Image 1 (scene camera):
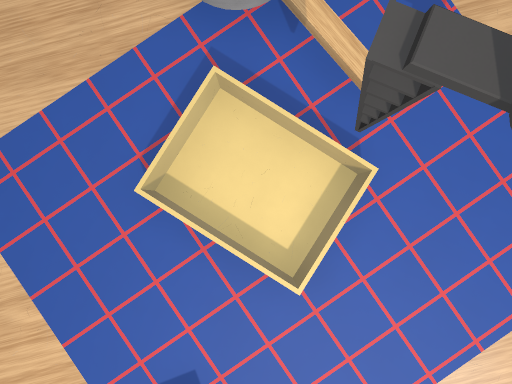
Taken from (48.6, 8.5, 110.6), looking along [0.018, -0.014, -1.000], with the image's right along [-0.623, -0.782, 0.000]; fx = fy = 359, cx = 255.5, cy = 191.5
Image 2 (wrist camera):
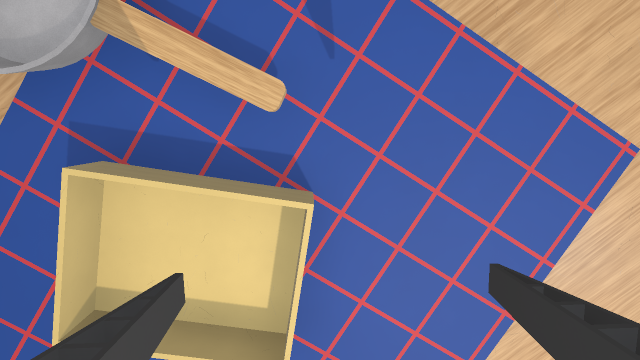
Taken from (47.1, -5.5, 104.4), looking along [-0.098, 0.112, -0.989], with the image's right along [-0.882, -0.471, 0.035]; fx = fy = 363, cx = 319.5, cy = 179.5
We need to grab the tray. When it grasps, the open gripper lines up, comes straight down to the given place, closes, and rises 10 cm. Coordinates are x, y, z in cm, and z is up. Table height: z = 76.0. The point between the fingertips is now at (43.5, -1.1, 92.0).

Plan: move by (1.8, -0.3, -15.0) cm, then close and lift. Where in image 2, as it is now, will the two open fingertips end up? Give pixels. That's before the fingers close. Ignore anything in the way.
(230, 187) and (374, 184)

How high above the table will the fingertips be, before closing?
1.0 cm

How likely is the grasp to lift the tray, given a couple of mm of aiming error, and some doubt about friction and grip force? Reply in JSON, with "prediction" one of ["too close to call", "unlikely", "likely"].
{"prediction": "unlikely"}

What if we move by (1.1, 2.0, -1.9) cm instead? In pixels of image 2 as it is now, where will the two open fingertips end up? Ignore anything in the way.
(154, 295) and (419, 286)

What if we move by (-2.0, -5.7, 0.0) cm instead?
(308, 172) and (620, 165)
